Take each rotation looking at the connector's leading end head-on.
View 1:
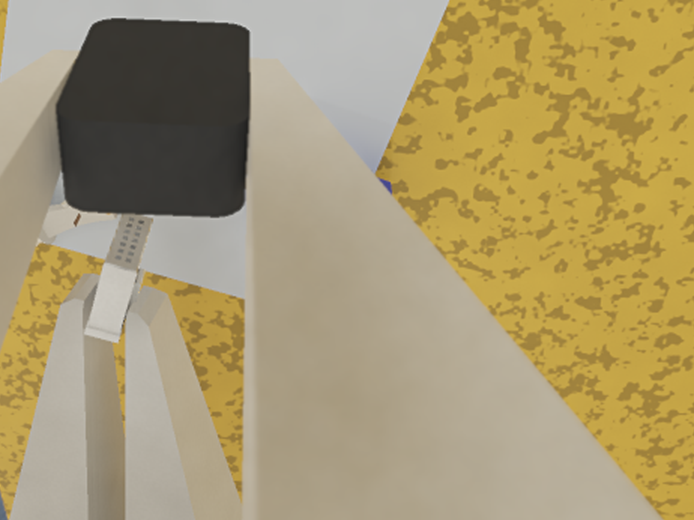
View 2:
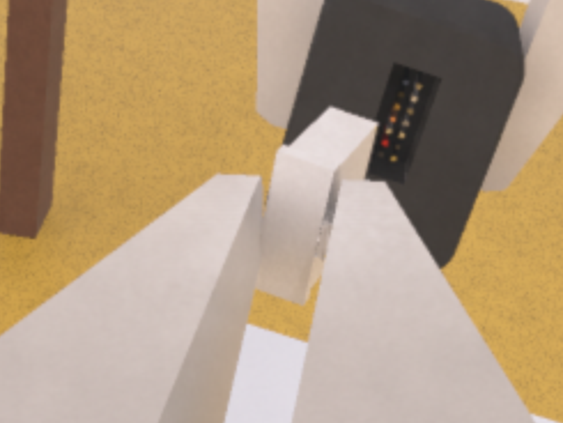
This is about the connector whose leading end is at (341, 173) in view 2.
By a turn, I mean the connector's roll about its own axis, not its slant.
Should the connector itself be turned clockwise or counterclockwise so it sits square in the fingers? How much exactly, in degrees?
11.9 degrees clockwise
